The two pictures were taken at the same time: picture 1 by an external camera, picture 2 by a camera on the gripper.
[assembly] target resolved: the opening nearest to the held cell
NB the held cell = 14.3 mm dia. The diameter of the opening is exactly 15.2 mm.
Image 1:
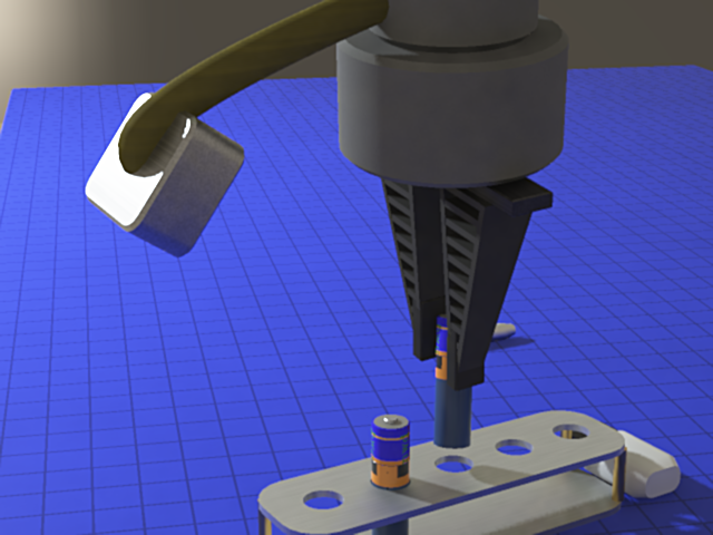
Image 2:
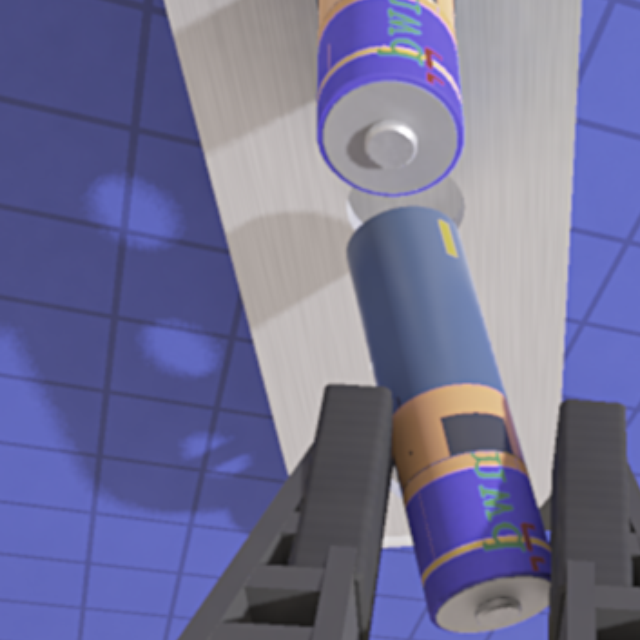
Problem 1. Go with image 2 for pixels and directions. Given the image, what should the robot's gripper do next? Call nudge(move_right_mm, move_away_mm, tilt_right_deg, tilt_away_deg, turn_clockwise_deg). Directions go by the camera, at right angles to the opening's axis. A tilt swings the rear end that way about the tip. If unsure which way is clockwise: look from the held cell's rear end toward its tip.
nudge(0.6, 1.5, -10, -7, 0)
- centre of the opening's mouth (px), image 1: (454, 463)
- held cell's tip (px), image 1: (452, 444)
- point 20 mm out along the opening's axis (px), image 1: (455, 416)
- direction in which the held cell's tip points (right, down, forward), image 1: [-0.02, 0.99, 0.10]
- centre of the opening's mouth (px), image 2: (406, 208)
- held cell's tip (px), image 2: (402, 245)
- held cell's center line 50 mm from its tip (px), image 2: (496, 606)
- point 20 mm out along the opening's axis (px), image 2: (411, 320)
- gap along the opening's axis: 9 mm
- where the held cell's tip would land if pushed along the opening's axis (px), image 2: (400, 199)
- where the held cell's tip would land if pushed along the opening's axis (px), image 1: (451, 465)
